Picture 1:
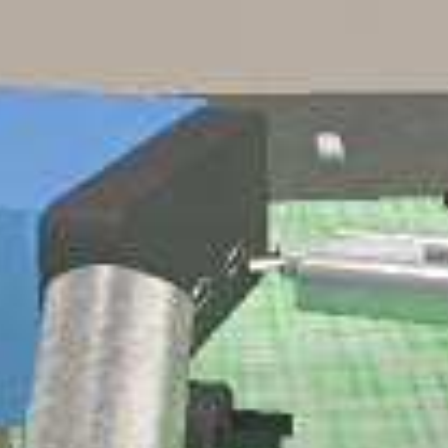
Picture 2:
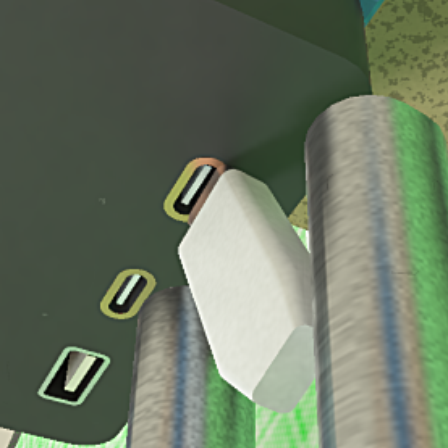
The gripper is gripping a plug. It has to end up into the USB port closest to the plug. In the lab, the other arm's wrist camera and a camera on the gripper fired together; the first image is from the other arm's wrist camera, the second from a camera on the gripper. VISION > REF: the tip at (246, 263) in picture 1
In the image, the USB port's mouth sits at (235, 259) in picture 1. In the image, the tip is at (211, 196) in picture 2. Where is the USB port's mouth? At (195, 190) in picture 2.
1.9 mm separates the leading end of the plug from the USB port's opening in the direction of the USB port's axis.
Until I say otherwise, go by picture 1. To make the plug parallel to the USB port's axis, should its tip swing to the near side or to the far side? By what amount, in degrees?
far side, 25°

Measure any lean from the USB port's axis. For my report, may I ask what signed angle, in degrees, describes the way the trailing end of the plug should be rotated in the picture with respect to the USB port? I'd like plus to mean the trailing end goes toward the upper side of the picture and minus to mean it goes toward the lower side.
-9°

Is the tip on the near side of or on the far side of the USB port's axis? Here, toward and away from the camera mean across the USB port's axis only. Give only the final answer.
far side

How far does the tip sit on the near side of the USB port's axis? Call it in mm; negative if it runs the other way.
-2.0

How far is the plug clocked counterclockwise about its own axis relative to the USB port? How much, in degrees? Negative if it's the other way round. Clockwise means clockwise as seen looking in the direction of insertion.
-7
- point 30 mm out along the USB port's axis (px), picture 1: (375, 271)
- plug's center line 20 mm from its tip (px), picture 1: (339, 257)
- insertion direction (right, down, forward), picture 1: [-0.97, -0.07, 0.21]
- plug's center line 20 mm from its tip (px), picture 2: (247, 273)
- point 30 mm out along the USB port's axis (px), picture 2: (183, 417)
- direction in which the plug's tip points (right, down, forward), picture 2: [-0.23, -0.45, 0.86]
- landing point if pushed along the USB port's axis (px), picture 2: (212, 184)
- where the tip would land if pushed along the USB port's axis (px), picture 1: (237, 262)

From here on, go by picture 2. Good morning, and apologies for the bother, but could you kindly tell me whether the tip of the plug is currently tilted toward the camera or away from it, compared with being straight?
Away

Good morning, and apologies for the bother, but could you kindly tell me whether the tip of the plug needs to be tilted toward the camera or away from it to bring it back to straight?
Toward
